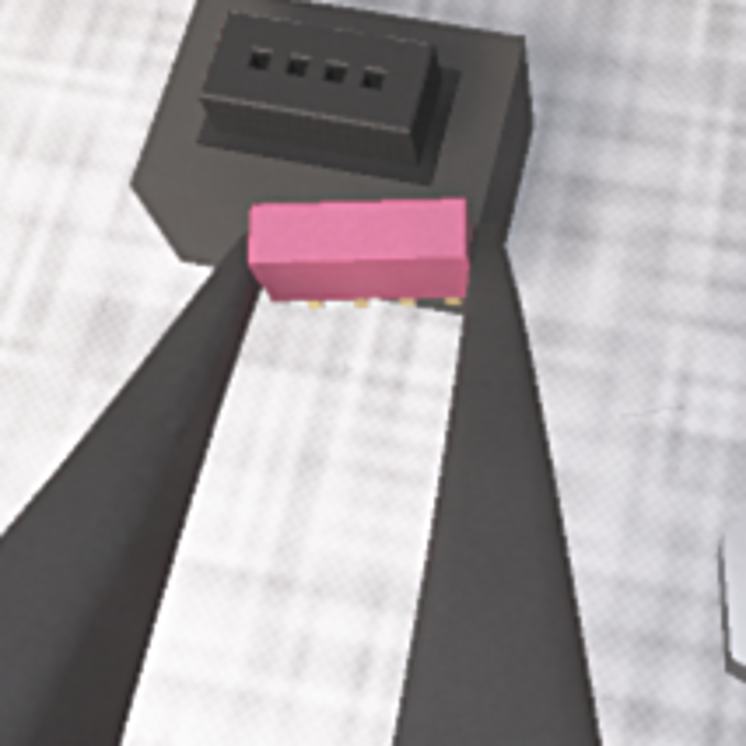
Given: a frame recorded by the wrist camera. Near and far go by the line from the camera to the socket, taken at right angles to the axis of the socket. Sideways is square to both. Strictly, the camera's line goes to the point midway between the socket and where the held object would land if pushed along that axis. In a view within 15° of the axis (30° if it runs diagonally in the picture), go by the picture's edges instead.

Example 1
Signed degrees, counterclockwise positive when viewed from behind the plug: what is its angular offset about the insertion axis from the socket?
+13

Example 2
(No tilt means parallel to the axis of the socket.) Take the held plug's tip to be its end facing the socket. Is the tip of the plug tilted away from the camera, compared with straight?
Yes

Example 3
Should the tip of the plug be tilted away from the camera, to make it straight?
No

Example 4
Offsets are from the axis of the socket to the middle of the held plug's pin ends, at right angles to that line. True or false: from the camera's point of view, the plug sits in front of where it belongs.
True

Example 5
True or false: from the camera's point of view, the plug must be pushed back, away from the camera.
True

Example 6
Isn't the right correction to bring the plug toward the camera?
No
